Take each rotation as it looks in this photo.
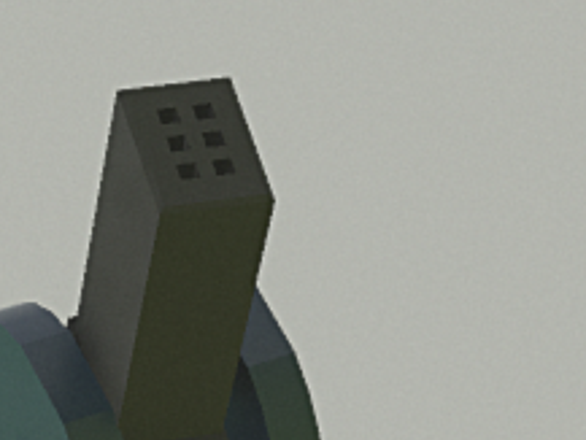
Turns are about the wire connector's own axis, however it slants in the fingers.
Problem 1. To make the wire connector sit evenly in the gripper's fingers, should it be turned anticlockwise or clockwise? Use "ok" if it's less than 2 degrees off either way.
Anticlockwise

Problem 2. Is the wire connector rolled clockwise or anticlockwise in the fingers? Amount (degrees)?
Clockwise, 11 degrees
